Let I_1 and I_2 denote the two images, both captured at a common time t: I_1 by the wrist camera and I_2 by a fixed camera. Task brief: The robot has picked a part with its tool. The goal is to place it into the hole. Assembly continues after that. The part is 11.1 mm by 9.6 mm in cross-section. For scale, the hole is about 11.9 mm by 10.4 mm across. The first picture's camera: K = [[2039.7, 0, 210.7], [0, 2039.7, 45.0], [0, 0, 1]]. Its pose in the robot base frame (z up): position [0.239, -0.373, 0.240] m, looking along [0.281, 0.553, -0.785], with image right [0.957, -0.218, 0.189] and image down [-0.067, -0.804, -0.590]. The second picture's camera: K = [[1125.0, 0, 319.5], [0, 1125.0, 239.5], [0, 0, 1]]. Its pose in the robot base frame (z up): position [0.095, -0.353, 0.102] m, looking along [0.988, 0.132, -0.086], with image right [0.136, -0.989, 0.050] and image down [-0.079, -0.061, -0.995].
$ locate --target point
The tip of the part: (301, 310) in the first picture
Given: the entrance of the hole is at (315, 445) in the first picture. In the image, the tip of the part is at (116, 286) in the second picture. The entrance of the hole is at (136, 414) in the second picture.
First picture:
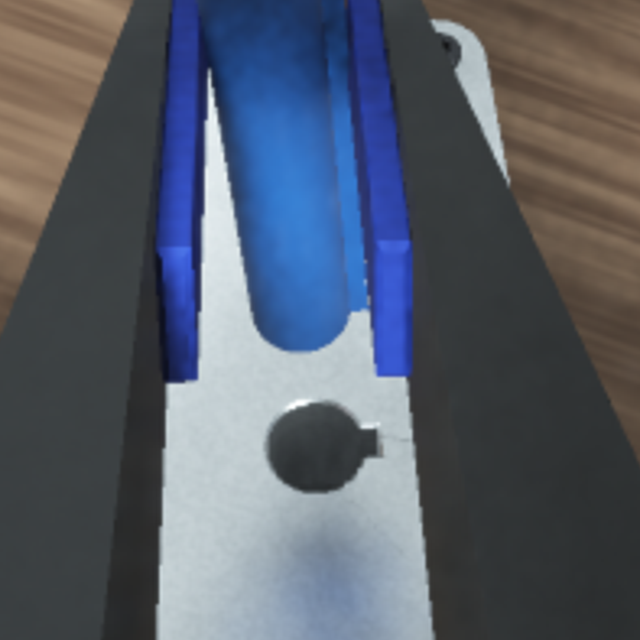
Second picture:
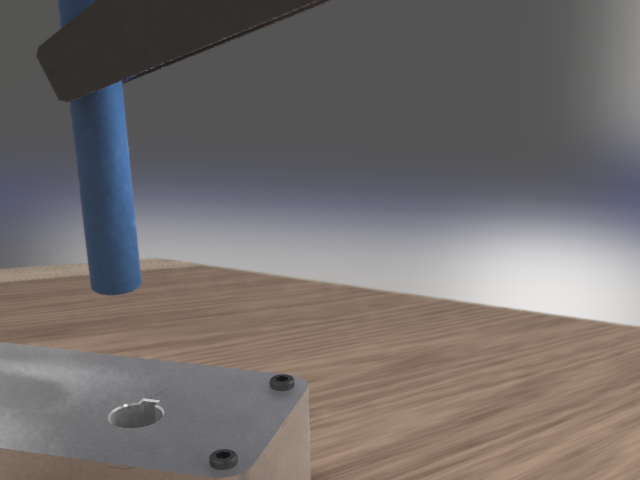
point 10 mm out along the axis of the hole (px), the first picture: (314, 404)
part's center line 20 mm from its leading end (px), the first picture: (286, 201)
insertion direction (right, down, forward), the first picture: [0.05, 0.59, 0.81]
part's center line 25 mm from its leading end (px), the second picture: (102, 159)
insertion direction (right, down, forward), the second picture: [0.02, 0.95, 0.31]
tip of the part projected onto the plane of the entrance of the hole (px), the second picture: (127, 416)
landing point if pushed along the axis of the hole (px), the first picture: (305, 434)
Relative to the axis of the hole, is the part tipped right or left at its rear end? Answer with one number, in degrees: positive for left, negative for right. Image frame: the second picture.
1.3
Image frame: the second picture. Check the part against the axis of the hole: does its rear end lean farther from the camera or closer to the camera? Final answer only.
closer
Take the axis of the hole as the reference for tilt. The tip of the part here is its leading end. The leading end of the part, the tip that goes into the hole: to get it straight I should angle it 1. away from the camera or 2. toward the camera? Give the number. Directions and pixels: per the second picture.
2
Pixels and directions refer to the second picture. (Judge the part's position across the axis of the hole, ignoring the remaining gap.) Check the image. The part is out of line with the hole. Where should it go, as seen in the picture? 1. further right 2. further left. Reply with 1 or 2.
1
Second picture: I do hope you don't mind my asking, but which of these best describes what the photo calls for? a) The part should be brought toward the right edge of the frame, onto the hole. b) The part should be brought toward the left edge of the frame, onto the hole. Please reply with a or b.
a
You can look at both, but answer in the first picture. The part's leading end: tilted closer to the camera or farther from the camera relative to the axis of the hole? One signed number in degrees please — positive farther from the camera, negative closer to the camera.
0.1
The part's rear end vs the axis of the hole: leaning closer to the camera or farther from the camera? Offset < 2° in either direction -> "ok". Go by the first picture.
ok
